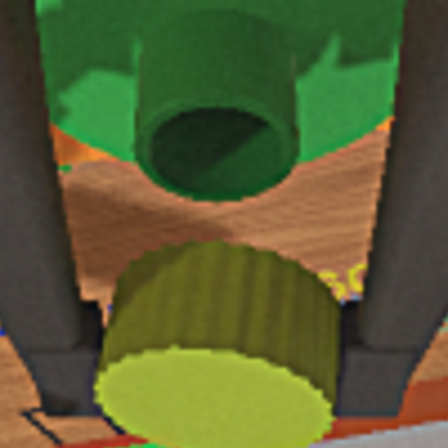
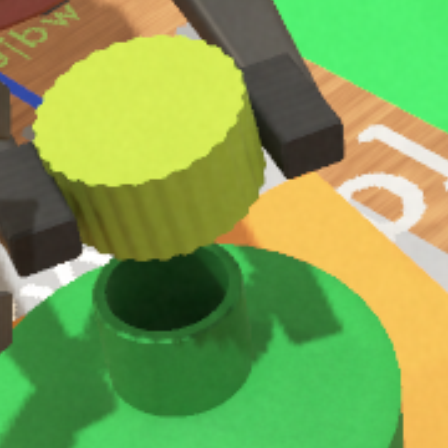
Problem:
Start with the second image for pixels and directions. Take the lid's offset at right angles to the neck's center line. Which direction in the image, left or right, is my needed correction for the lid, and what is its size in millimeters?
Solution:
Left, 2 mm
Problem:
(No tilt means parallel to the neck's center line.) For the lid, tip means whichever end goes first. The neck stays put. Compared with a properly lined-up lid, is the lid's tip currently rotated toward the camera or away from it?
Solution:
The tip is rotated 2° away from the camera.
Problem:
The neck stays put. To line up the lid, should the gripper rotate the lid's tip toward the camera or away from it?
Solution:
Rotate the tip 2° toward the camera.
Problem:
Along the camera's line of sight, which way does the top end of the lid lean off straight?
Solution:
Toward the camera
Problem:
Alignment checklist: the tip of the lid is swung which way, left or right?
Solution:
right
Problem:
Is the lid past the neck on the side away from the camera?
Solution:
No
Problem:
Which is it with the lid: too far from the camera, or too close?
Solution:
Too close to the camera, 3 mm.
